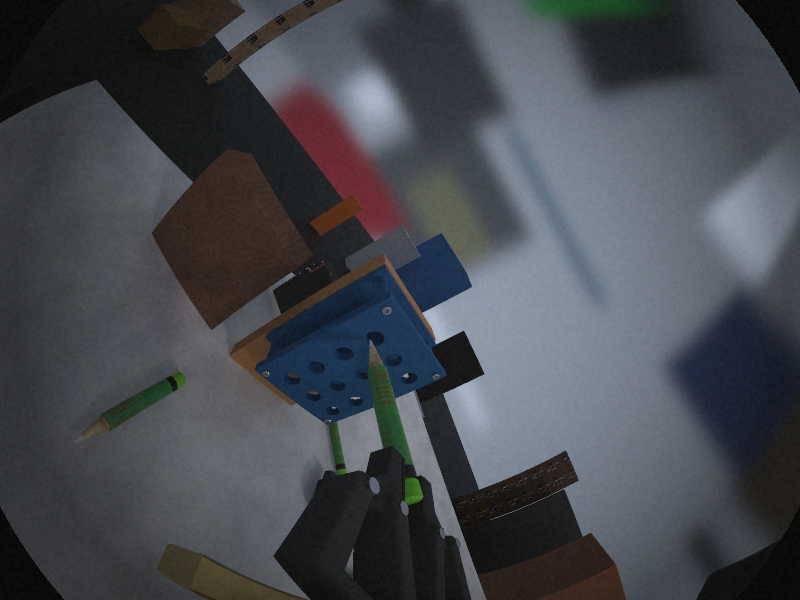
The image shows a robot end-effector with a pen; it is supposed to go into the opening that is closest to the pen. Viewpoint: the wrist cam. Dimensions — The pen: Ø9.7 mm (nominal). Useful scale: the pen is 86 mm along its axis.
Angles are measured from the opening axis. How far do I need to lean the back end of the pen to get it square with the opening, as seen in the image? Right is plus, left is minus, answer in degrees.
-6°
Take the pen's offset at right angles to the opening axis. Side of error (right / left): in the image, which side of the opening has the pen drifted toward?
Left
